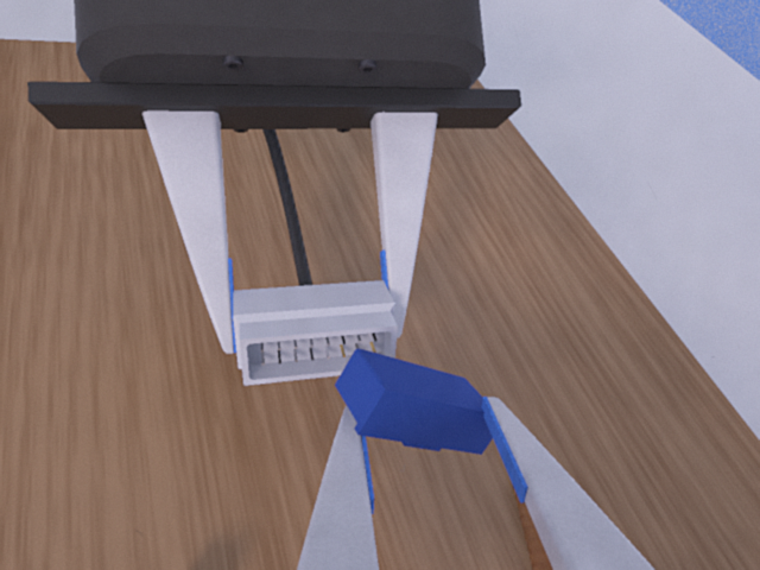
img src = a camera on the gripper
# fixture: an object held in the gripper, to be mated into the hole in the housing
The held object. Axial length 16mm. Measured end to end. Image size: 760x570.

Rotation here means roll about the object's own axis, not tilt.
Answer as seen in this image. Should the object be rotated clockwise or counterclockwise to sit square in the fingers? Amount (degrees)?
counterclockwise, 29 degrees
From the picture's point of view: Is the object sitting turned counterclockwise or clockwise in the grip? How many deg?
clockwise, 29 degrees
